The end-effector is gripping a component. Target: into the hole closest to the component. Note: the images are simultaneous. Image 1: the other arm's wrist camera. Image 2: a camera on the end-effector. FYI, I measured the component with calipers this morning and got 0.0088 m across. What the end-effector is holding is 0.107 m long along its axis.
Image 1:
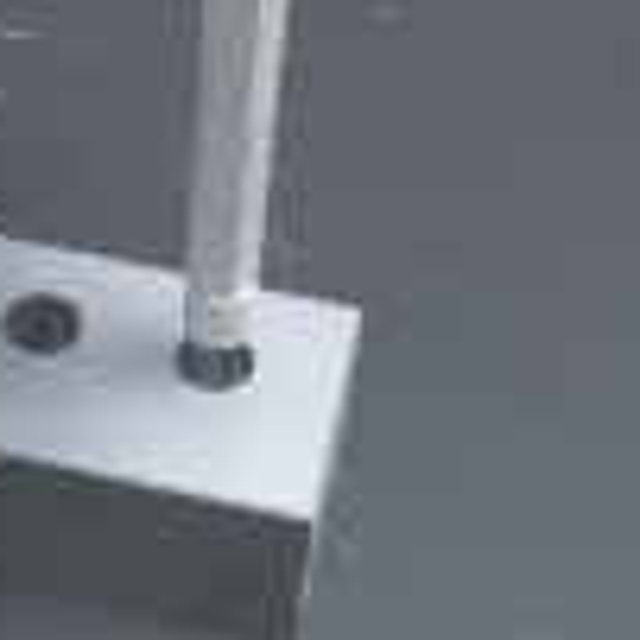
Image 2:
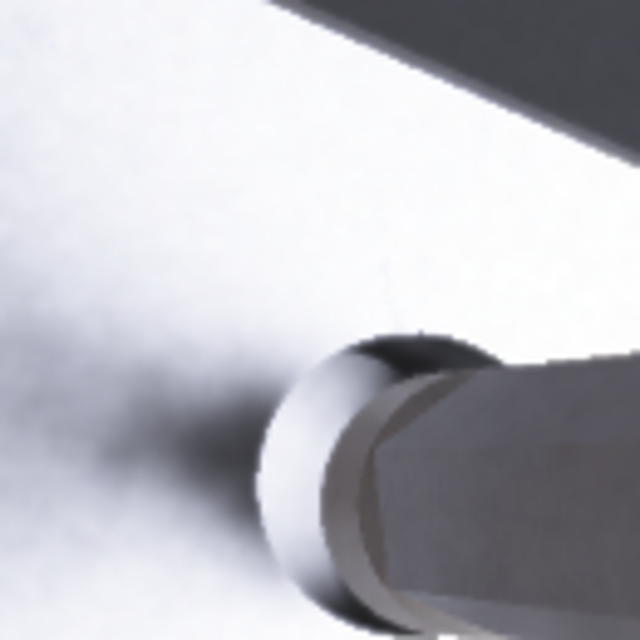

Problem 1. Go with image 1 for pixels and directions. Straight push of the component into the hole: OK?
Yes. It's lined up and straight, so push it straight in.
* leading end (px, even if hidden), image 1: (217, 327)
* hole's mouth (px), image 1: (214, 359)
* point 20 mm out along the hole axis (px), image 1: (222, 255)
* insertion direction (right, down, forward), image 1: [-0.01, 0.66, 0.75]
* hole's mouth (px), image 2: (414, 485)
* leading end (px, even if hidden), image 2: (446, 504)
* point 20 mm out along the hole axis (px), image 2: (514, 482)
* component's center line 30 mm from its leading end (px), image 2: (616, 508)
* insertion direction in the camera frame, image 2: [-0.28, 0.00, 0.96]
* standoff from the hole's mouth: 7.1 mm
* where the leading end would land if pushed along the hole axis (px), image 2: (413, 504)
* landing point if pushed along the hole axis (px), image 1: (214, 363)
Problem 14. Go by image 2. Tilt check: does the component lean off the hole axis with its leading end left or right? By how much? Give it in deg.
right, 0.1°
